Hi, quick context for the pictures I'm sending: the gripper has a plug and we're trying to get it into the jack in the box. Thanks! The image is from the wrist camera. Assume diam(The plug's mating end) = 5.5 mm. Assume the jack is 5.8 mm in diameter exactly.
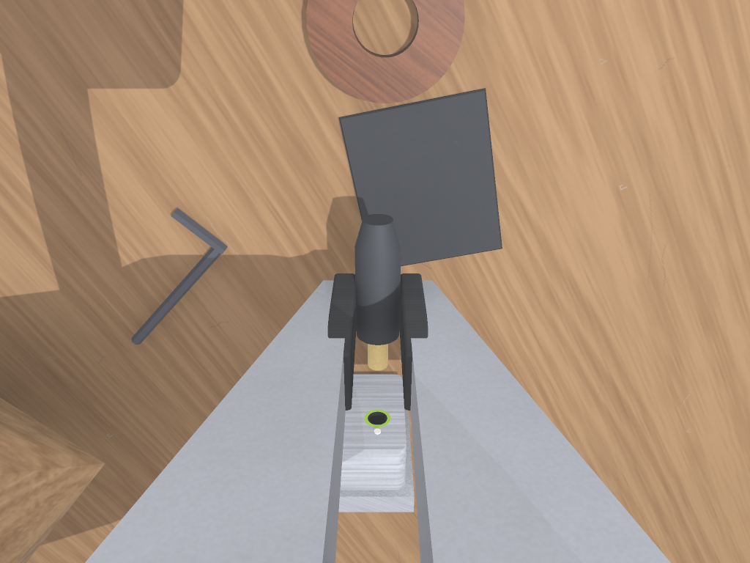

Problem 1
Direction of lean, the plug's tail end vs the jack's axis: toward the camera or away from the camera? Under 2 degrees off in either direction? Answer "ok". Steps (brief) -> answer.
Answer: If it were straight, the plug would be seen about 54° from end-on
It's seen about 54° from end-on
Its tail end leans 54 - 54 = 0°
Answer: ok
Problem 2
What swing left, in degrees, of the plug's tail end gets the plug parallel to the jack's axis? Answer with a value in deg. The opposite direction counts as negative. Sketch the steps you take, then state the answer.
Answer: Tip at [377, 366]
30 mm back along its center line: [377, 269]
If it were straight, that would be at [377, 269]
The difference has a component of 0.0 px right
At about 4.0 px/mm, that's 0.0 / 4.0 = 0.0 mm
Its tail end leans asin(0.0 / 30) = 0° that way
Answer: 0
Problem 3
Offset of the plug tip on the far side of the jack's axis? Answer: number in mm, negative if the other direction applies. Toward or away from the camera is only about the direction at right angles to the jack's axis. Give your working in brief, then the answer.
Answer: Tip at [377, 366], jack at [377, 418]
Gap along the axis ≈ 20.4 mm
Pushed straight in, it lands at [377, 424]
Its miss has a component of 5.8 px toward the camera
Scale that way ≈ 2.34 px/mm
Offset = 5.8 / 2.34 = 2.5 mm
Answer: -2.5
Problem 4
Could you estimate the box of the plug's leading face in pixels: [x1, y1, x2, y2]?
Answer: [370, 362, 384, 371]
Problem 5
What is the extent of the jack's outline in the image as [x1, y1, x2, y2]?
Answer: [367, 411, 387, 425]
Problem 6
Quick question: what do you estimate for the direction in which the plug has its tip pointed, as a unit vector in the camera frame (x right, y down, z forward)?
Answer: [0.00, 0.88, 0.47]
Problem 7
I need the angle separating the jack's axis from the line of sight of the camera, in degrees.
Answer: 49 degrees
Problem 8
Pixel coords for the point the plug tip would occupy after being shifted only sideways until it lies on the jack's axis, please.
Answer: [377, 361]
